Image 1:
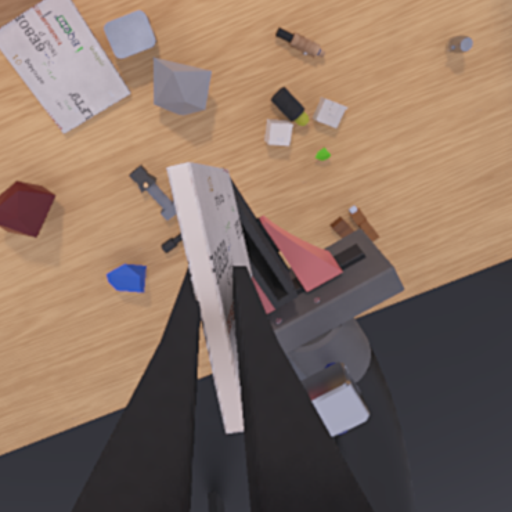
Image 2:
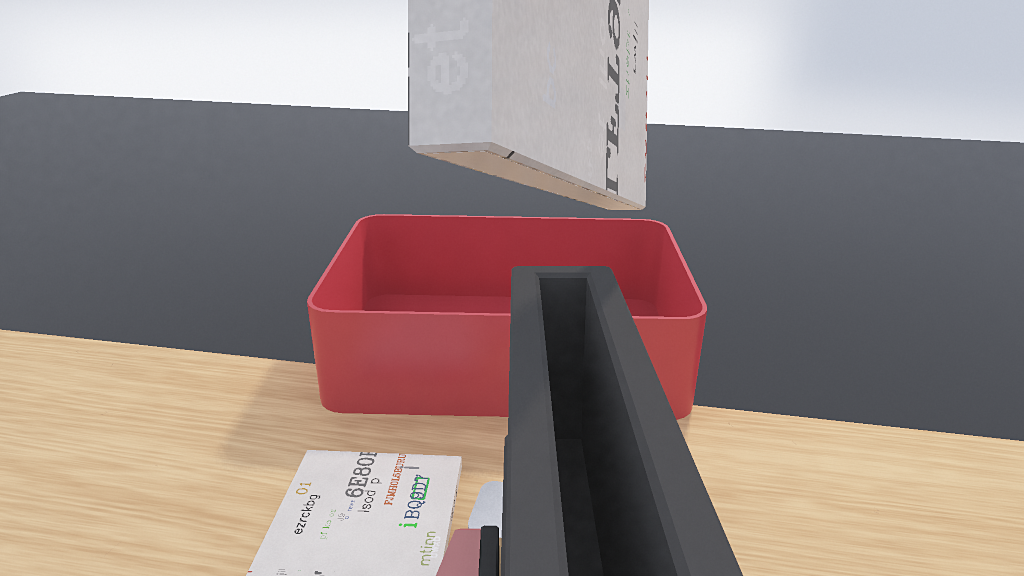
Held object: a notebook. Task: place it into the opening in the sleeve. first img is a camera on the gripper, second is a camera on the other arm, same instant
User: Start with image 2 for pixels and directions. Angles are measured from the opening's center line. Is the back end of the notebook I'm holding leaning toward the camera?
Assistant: No.
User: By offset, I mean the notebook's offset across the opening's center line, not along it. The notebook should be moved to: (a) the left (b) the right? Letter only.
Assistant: b
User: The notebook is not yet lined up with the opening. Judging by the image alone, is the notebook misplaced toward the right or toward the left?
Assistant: Toward the left
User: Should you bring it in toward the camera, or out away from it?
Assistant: In toward the camera
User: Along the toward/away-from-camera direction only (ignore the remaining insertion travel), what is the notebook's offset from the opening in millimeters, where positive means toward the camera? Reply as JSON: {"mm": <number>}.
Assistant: {"mm": -18.6}
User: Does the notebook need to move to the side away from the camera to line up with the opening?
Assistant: No
